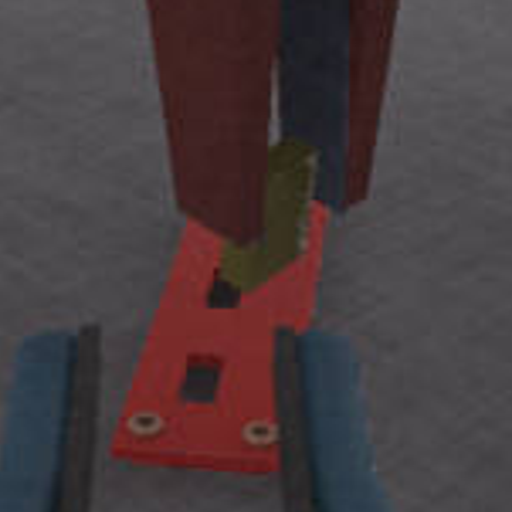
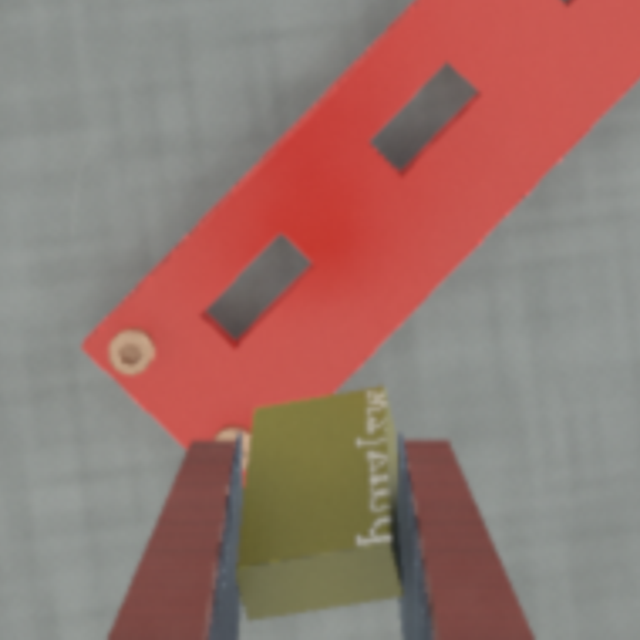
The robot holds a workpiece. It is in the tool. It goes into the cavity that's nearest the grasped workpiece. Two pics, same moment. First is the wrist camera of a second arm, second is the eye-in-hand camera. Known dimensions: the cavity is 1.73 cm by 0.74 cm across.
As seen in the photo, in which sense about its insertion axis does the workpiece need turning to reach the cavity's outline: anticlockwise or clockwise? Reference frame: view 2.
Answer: anticlockwise
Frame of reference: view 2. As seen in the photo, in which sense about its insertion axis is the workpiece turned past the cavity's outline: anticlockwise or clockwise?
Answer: clockwise
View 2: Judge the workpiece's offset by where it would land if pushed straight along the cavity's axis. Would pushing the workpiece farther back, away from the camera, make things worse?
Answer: Yes
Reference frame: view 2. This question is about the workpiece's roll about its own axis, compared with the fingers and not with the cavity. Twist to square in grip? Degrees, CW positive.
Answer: +13°
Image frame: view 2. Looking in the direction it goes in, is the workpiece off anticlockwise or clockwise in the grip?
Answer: anticlockwise
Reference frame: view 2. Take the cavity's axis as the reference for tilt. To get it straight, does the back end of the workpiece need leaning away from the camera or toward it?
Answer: Toward the camera
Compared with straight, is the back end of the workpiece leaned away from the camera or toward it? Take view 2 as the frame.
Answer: Away from the camera
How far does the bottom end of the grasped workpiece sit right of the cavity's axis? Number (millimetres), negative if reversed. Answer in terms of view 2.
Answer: 9.5
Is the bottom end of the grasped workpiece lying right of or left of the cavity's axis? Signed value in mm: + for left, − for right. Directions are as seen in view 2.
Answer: -9.5
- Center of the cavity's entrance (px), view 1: (201, 377)
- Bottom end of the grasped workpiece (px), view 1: (262, 265)
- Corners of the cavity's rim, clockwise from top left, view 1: (189, 352), (226, 355), (214, 404), (175, 400)
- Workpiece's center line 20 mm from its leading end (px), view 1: (273, 177)
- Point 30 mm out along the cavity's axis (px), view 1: (201, 239)
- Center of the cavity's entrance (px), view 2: (257, 290)
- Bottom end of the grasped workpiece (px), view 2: (324, 419)
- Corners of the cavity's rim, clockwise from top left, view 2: (280, 231), (316, 266), (234, 349), (199, 315)
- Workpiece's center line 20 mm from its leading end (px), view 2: (319, 552)
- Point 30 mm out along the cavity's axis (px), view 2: (248, 393)
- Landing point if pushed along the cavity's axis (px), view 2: (320, 332)
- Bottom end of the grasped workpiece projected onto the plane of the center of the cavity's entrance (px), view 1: (259, 376)
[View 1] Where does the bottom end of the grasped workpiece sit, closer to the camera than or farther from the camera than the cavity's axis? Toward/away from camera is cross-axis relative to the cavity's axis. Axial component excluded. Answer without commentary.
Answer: Farther
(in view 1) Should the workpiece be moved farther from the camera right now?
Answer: No
